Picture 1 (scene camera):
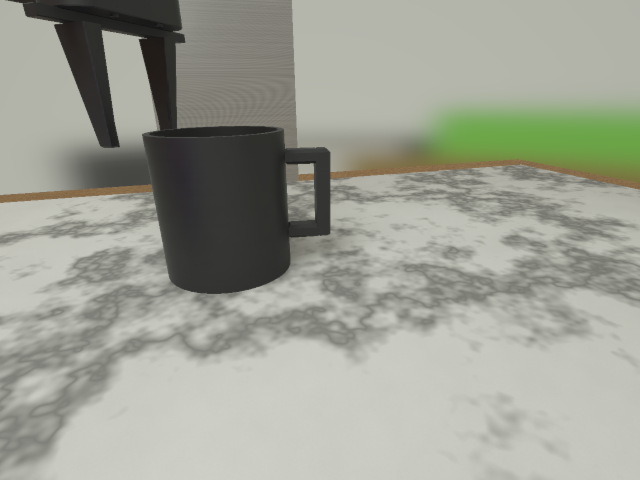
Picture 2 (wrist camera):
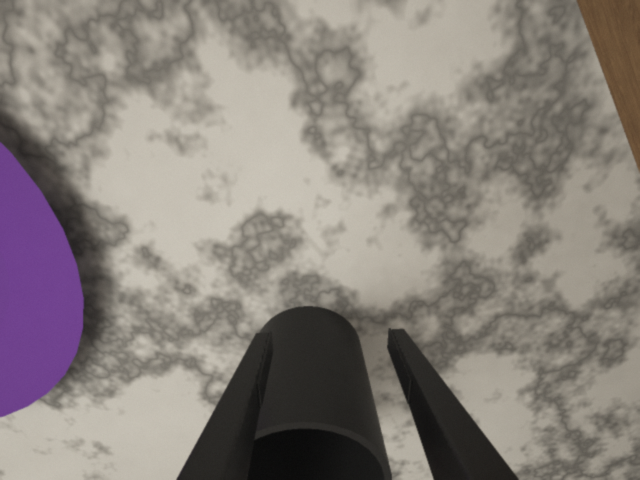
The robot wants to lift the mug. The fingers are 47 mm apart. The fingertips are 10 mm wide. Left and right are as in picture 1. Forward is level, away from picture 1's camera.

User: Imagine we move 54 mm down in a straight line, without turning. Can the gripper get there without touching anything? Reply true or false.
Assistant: true
